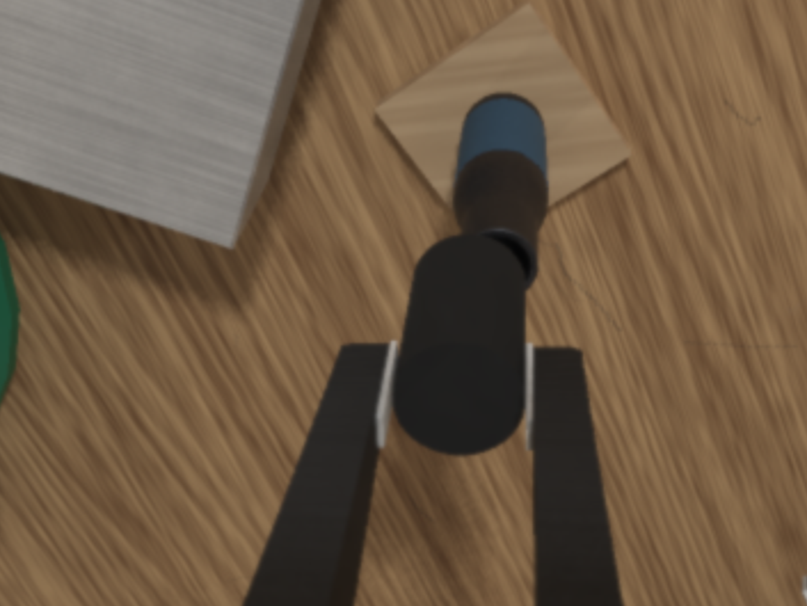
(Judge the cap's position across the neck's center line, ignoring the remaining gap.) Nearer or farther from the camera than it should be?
farther
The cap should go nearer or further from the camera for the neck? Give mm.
Nearer, 0.7 mm.
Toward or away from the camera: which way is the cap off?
Away from the camera
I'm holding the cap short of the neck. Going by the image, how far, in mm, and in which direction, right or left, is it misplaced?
4.0 mm, left
